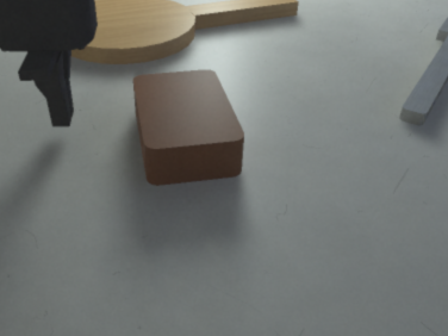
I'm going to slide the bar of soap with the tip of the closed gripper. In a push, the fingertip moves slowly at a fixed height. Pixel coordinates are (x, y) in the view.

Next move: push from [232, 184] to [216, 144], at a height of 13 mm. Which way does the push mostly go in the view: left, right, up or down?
up

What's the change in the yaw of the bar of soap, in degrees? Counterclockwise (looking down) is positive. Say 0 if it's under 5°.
9
